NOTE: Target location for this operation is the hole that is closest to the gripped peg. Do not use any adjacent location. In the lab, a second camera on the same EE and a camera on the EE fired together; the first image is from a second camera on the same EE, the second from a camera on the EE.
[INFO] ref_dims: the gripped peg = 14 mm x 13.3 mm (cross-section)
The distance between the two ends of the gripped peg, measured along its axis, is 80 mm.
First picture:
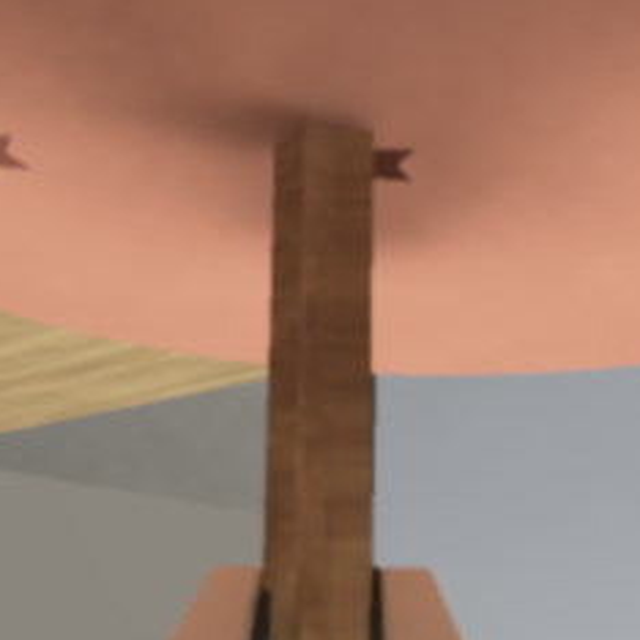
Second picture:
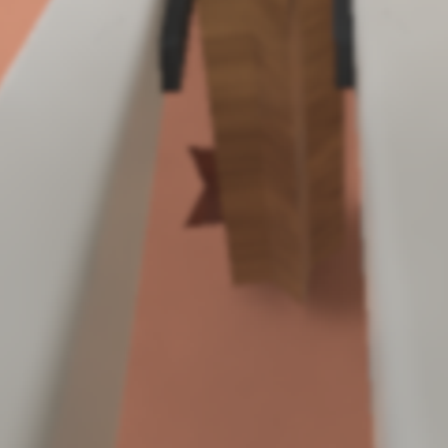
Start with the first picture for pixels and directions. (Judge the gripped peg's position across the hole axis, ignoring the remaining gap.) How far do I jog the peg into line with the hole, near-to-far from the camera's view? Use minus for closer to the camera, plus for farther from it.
+8.6 mm

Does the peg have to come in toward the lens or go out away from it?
out

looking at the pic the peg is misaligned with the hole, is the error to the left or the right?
to the left

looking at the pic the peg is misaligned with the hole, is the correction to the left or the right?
to the right
